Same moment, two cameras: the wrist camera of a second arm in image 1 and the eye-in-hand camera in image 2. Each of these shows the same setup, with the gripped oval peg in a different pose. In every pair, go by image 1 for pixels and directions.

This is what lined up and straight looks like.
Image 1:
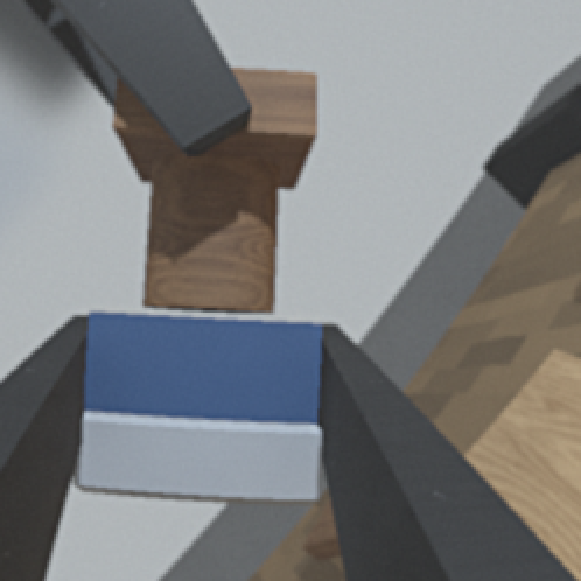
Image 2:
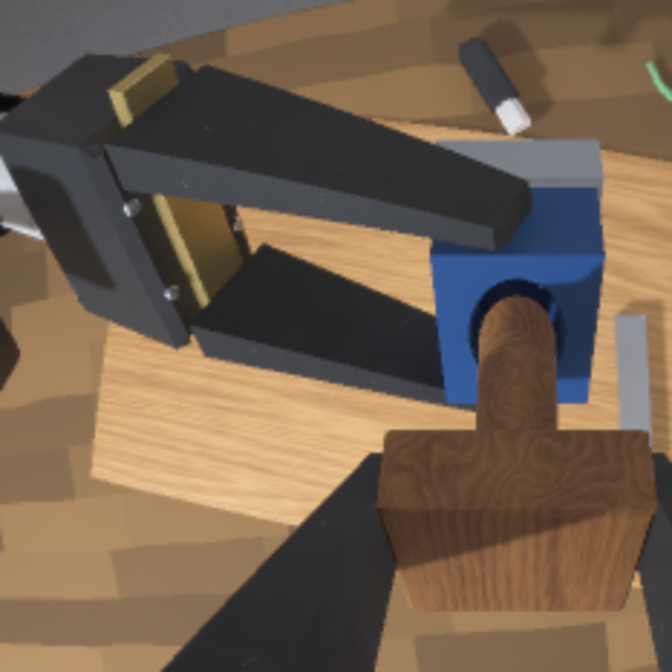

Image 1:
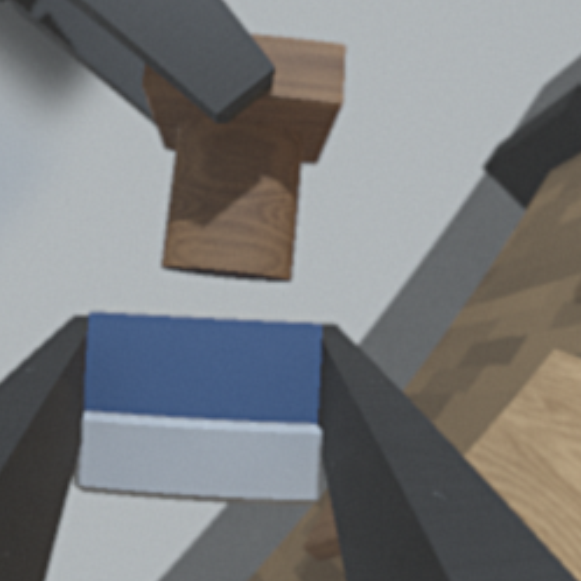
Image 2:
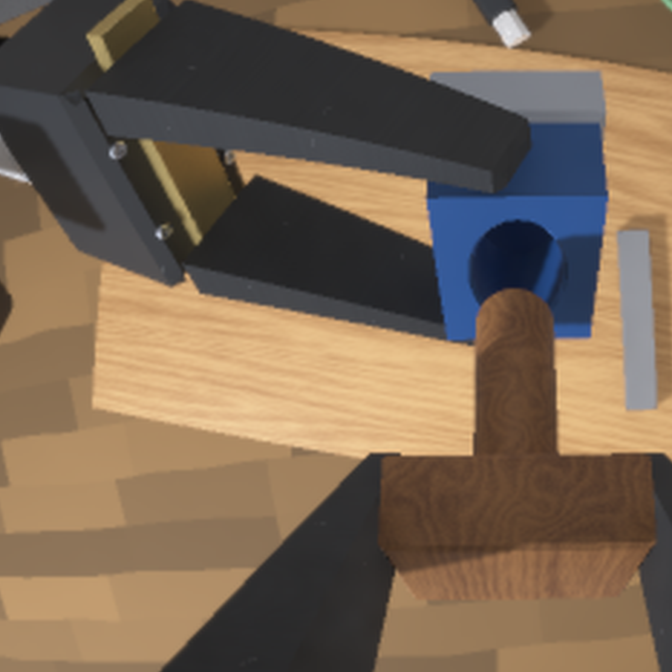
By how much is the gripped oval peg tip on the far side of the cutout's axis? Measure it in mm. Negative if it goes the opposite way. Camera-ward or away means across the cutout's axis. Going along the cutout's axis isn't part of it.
-1.0

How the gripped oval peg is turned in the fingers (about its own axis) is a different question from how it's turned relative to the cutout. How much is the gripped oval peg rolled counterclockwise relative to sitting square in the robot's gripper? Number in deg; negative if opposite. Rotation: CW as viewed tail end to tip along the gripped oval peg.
0

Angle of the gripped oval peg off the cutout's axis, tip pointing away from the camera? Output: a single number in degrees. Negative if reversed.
0

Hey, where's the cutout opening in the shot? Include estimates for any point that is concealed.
(207, 321)

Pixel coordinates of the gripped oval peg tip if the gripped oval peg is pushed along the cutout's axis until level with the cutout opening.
(223, 321)

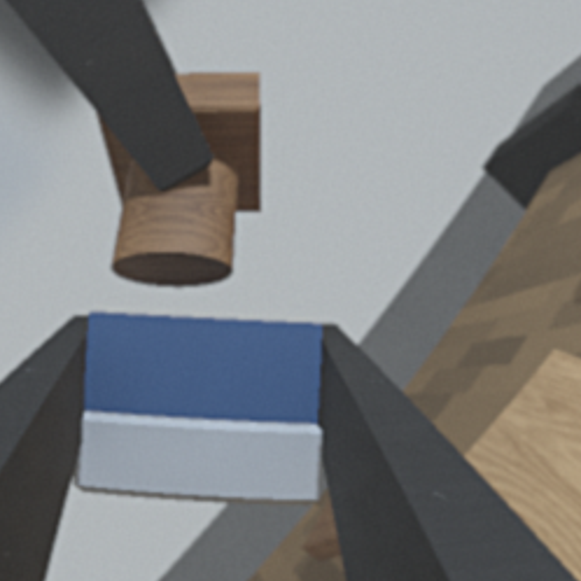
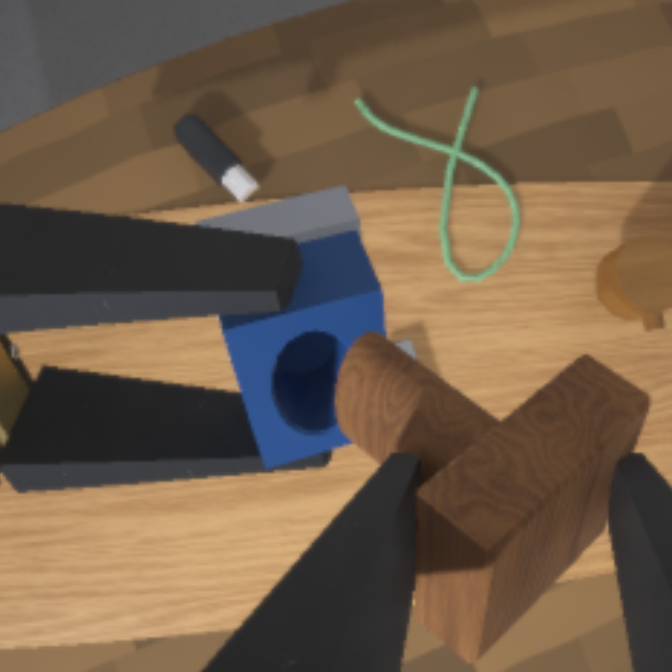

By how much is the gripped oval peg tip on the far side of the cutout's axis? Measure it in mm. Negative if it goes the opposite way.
9.8

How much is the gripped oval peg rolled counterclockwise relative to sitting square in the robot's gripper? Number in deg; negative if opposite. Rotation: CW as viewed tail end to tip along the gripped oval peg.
-10

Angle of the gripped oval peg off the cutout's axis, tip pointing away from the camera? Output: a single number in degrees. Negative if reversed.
-26

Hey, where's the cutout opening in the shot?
(207, 321)

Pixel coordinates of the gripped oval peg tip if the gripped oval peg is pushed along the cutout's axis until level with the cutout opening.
(168, 320)
